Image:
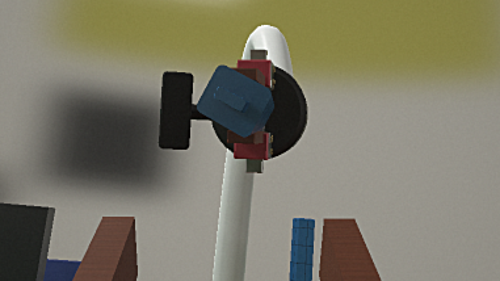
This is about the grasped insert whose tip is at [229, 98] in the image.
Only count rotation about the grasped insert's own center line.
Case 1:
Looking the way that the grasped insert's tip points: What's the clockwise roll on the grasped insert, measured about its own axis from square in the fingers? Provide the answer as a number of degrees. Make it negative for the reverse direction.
-27

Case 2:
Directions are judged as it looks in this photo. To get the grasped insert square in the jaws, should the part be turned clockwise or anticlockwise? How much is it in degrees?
Anticlockwise, 27°

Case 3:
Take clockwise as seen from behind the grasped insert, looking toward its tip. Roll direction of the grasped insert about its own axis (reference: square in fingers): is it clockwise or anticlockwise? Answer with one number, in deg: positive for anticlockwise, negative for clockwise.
+27

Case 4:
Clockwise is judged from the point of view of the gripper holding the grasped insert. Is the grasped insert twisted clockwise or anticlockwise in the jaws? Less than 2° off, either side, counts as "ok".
Anticlockwise
